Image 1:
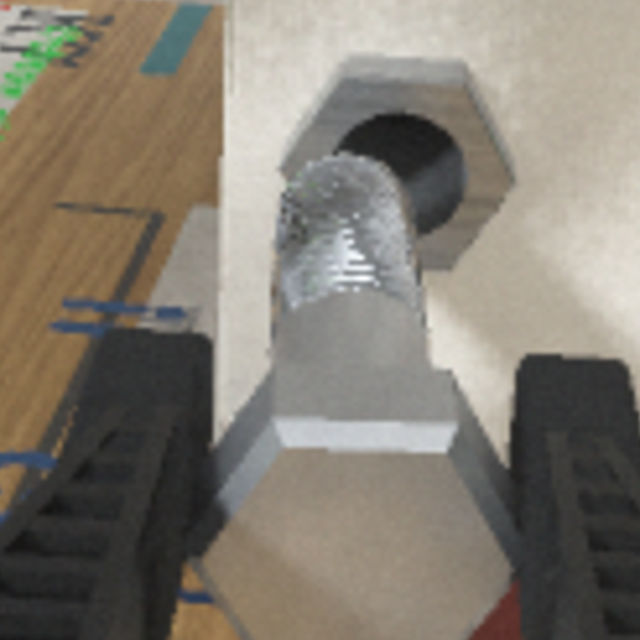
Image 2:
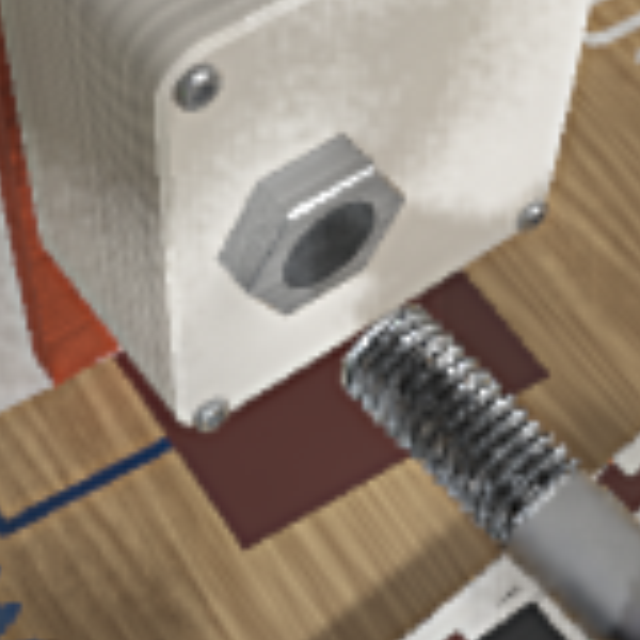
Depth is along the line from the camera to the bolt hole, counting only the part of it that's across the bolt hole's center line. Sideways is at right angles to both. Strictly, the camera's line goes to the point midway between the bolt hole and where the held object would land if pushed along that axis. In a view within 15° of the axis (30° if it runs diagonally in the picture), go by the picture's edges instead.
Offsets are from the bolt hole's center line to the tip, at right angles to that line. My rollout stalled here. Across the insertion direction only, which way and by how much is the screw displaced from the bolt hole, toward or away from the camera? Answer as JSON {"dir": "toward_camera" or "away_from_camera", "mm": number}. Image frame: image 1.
{"dir": "toward_camera", "mm": 3.2}

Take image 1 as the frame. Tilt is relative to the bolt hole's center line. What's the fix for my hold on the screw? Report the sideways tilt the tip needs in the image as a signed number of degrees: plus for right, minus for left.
3°

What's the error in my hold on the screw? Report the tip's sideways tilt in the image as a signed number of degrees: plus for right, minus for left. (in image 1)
-3°

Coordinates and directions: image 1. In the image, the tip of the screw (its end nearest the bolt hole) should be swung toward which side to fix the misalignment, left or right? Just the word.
right

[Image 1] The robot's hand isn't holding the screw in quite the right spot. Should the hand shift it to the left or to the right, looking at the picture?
It should shift it to the right.

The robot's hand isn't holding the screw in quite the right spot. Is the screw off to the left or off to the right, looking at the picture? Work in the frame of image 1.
It's off to the left.

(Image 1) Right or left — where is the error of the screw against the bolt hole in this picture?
Left
